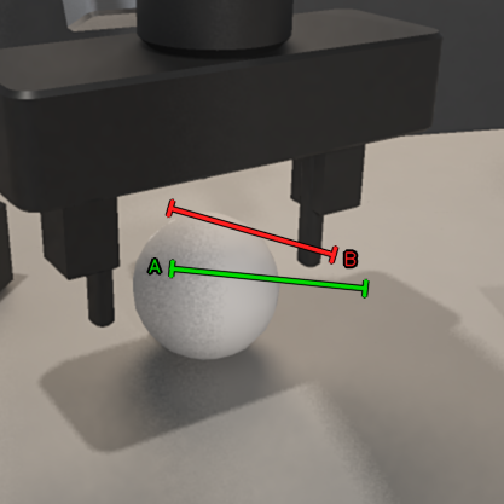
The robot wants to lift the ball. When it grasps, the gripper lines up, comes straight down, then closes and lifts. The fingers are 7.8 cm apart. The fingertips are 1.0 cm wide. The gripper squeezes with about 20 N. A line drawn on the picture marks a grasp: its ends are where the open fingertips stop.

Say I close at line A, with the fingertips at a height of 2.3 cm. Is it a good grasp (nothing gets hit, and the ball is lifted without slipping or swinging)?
No
